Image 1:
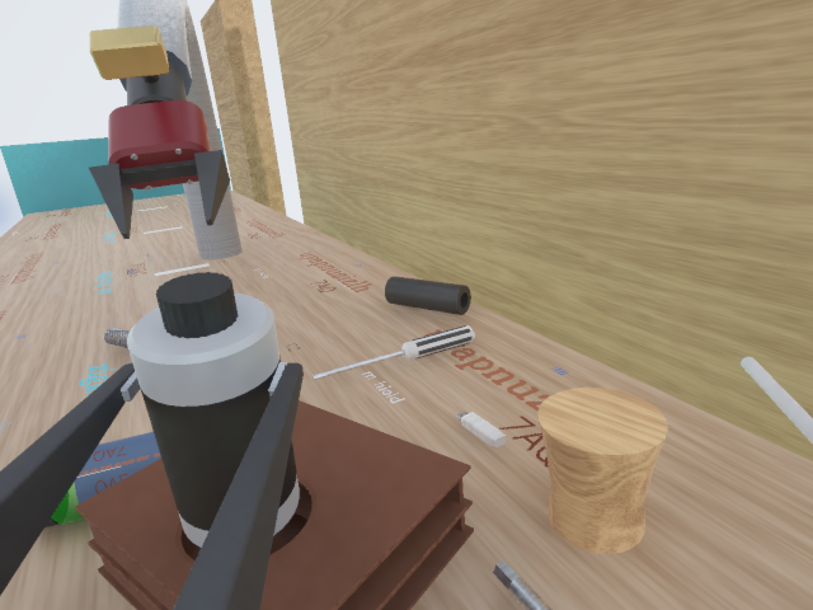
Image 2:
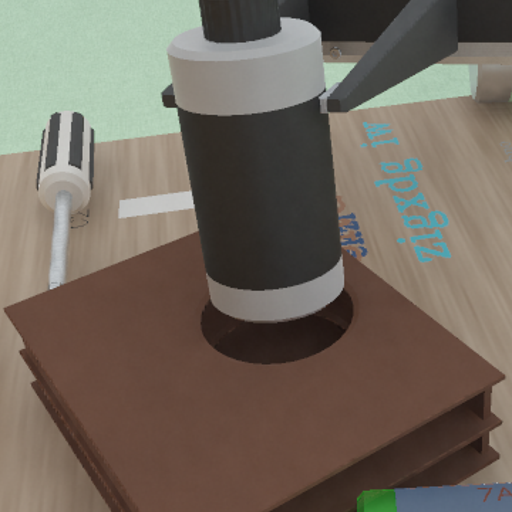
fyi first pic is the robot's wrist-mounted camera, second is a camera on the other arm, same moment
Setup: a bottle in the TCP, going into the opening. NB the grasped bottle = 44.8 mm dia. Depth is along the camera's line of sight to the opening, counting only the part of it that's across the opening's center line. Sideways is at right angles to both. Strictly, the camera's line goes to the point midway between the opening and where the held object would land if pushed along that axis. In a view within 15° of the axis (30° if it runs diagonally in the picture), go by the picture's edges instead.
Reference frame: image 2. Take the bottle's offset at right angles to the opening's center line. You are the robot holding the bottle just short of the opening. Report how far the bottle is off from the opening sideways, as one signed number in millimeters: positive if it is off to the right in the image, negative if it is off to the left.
+1.3 mm
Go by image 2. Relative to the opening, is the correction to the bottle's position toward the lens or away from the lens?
Toward the lens
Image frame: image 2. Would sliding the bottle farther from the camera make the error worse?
Yes
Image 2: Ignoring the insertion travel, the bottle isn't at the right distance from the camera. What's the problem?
It's too far from the camera.
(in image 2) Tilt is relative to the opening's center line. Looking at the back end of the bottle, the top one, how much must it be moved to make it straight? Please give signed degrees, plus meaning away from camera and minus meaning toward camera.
-9°
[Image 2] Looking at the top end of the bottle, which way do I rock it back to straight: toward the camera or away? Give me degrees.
Toward the camera, 9°
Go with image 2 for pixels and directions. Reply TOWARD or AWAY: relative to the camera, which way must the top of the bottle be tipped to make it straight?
TOWARD
